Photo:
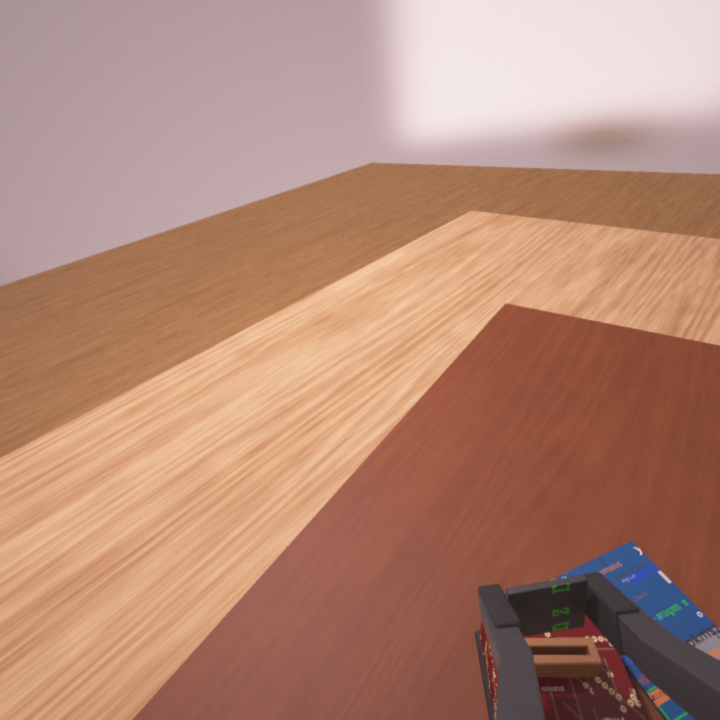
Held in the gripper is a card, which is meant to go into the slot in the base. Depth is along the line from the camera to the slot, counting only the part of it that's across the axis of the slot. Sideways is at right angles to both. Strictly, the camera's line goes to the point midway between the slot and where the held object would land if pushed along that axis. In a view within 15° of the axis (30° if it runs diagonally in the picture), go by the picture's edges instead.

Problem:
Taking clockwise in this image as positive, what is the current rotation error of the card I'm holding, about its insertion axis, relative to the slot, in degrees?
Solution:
-5°
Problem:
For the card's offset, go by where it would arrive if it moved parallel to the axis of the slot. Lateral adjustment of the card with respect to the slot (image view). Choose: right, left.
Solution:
Right
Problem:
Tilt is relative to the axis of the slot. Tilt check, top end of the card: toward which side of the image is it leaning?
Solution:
Left
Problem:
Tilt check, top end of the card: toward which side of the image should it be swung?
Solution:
Right
